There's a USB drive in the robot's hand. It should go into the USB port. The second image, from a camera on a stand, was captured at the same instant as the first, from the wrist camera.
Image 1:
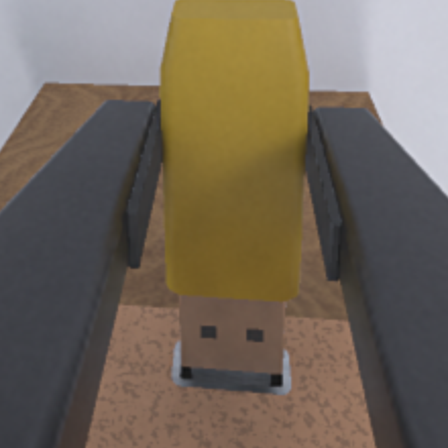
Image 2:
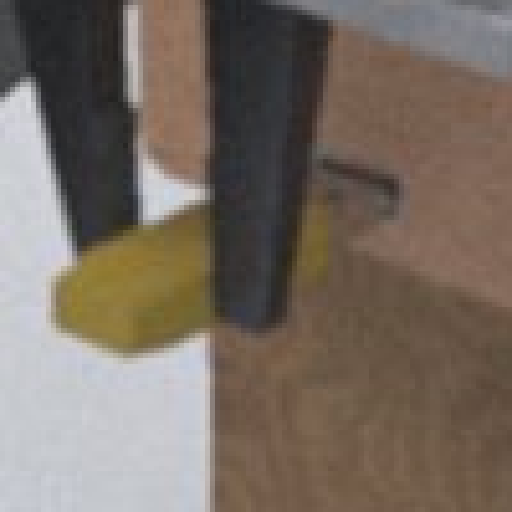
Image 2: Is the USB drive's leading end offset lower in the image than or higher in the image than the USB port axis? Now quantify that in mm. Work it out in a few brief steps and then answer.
Tip at (347, 192), USB port at (356, 188)
Gap along the axis ≈ 1.7 mm
Pushed straight in, it lands at (356, 188)
Its miss has a component of 0.2 px toward the top of the picture
Scale that way ≈ 8.41 px/mm
Offset = 0.2 / 8.41 = 0.0 mm
Answer: 0.0 mm
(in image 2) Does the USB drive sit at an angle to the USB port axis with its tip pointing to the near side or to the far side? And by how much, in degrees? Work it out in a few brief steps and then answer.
If it were straight, the USB drive would be seen about 45° from end-on
It's seen about 45° from end-on
Its tail end leans 45 - 45 = 0°
Answer: 0°
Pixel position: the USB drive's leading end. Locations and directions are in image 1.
(231, 355)
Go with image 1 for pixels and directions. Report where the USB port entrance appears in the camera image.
(231, 366)
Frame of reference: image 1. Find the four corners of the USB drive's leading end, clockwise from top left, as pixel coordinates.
(183, 336), (280, 343), (283, 376), (180, 367)
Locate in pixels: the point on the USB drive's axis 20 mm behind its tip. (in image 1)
(232, 215)
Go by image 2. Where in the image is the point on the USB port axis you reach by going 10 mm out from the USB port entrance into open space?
(302, 214)
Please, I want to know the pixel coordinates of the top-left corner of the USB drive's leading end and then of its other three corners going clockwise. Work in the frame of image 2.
(309, 161), (386, 189), (385, 224), (309, 195)
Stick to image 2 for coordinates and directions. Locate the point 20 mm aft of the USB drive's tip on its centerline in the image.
(237, 246)
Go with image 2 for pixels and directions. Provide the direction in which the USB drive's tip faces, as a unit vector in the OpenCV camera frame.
[0.59, -0.44, 0.68]
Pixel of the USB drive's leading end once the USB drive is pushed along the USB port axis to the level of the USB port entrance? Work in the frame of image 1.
(231, 366)
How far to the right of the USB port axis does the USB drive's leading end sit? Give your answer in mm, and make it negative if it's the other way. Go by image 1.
0.0
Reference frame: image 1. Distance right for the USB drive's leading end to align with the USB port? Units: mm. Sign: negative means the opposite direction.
0.0
